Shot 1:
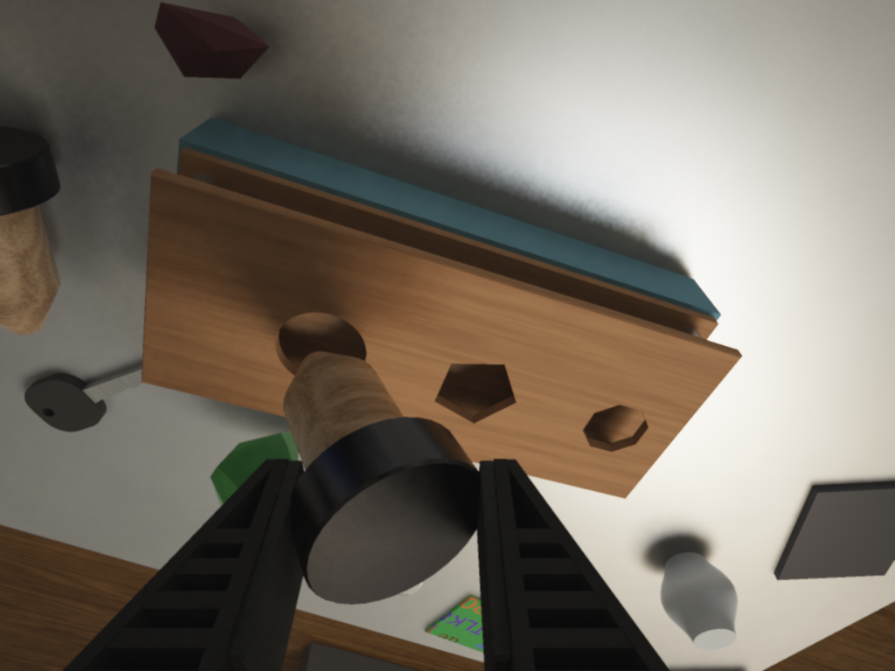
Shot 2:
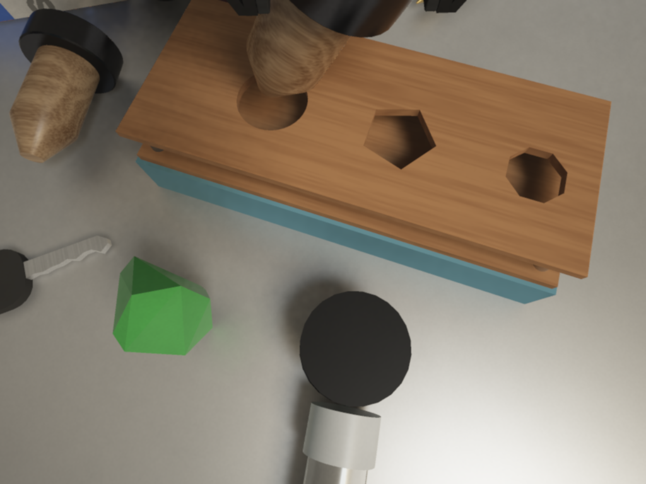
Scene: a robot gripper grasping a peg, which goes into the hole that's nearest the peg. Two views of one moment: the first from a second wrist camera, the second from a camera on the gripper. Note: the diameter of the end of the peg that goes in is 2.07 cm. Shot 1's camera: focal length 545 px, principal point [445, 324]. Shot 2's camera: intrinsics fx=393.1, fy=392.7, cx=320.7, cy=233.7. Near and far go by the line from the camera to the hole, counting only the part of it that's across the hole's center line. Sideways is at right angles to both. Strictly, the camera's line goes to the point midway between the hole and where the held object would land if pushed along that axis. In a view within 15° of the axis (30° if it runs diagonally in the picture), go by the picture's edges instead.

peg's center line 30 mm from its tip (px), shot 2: [314, 4]
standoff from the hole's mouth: 5.5 mm
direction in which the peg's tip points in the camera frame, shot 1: [-0.45, -0.50, 0.74]
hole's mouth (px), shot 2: [272, 99]
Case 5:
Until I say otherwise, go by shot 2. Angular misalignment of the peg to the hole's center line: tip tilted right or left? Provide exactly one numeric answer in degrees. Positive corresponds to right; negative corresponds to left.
-26.3
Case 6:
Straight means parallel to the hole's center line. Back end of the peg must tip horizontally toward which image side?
Left
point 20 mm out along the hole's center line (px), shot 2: [261, 48]
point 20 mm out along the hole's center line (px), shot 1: [302, 408]
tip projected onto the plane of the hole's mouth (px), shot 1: [321, 349]
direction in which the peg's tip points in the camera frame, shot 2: [-0.44, 0.28, 0.85]
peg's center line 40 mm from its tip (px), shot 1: [380, 492]
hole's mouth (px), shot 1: [321, 350]
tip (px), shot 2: [269, 86]
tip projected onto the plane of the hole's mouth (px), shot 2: [272, 99]
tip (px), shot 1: [316, 364]
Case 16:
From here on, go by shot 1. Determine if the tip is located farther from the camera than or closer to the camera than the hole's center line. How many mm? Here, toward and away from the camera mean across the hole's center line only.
closer, 0.1 mm
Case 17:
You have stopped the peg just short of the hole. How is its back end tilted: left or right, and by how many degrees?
Right, 25.0°
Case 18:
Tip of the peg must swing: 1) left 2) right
2
